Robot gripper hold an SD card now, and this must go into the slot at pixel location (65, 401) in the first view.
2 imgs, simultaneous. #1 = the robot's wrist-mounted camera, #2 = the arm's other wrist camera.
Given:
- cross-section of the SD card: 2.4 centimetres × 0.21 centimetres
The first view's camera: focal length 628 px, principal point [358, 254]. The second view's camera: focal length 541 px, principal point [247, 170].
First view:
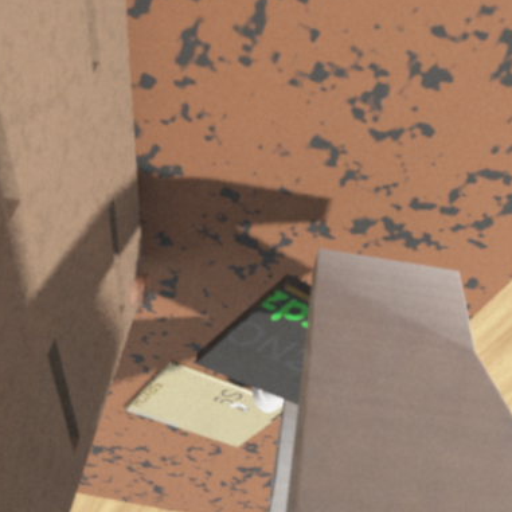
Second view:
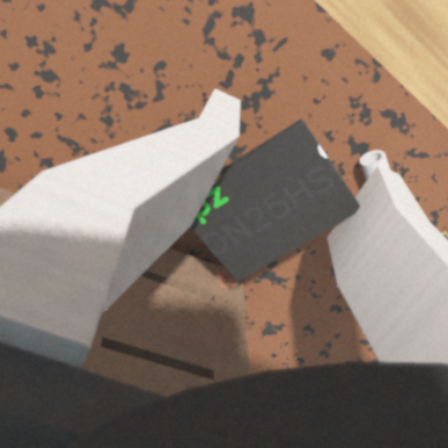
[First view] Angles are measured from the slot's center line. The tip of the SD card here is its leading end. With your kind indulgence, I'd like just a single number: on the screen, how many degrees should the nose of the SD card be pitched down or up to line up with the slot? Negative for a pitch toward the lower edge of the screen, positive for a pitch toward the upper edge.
-14°
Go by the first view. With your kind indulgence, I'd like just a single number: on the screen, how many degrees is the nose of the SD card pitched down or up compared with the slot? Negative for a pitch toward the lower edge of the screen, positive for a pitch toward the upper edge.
+14°
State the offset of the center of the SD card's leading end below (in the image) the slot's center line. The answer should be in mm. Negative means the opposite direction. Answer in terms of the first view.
-13
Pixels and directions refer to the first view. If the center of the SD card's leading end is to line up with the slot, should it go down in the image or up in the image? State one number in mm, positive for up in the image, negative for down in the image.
-13
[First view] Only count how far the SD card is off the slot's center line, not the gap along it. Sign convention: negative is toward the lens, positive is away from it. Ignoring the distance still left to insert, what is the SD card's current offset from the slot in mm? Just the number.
10
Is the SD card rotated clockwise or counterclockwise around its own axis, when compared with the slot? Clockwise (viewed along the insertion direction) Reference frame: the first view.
clockwise
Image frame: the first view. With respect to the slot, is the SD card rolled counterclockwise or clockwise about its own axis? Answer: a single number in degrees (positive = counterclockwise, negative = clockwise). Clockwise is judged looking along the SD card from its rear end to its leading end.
-3
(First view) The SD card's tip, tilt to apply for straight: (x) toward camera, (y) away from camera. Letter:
y
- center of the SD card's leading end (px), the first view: [238, 320]
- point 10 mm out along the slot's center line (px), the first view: [148, 410]
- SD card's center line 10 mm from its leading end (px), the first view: [292, 345]
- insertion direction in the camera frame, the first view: [-0.98, -0.15, -0.14]
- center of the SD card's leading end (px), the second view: [205, 242]
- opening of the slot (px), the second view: [159, 358]
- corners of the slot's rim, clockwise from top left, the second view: [102, 336], [214, 370], [213, 380], [100, 346]
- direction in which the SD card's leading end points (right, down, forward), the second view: [-0.83, 0.52, 0.21]
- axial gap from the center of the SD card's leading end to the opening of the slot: 19 mm
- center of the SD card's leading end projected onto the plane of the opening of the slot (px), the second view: [171, 303]
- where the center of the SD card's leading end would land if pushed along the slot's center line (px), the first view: [105, 303]
